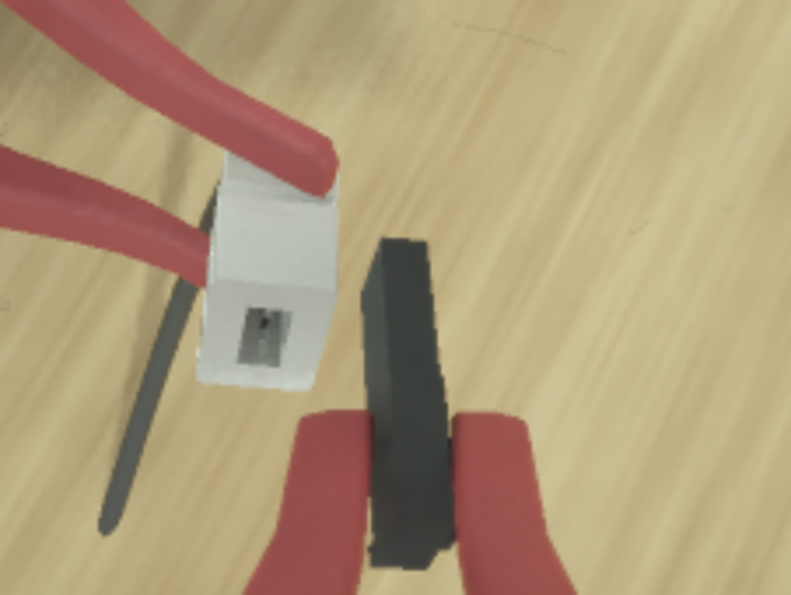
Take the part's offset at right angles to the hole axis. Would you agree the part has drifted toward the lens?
Yes
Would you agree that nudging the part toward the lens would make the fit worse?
Yes
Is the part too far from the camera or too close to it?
Too close to the camera, by 13.5 mm.
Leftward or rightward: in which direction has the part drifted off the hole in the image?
Rightward
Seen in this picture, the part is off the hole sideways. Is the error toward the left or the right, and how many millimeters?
Toward the right, 14.2 mm
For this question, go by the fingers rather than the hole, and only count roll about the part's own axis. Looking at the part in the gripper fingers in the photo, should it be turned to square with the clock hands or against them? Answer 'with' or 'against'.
against
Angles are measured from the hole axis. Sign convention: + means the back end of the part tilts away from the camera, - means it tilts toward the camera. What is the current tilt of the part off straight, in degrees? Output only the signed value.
+6
